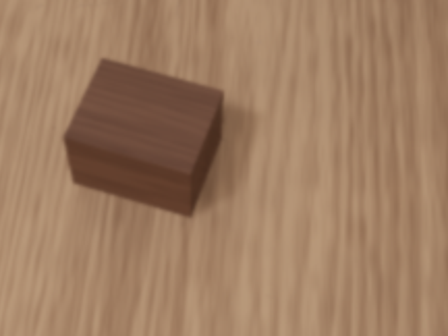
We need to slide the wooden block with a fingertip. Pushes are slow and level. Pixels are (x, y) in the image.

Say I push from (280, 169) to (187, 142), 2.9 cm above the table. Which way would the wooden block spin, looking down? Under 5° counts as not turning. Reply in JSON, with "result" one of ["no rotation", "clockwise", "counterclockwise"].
{"result": "no rotation"}
